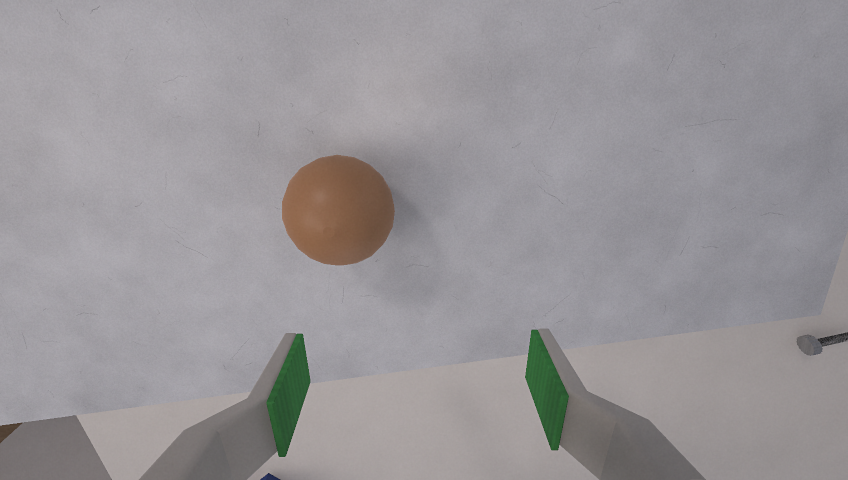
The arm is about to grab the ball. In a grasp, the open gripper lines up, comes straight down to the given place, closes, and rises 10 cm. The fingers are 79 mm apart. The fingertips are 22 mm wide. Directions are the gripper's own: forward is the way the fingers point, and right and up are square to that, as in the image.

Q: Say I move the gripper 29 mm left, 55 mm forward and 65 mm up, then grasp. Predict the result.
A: It slips out as the fingers close.

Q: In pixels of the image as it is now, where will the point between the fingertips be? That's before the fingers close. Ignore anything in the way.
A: (345, 143)
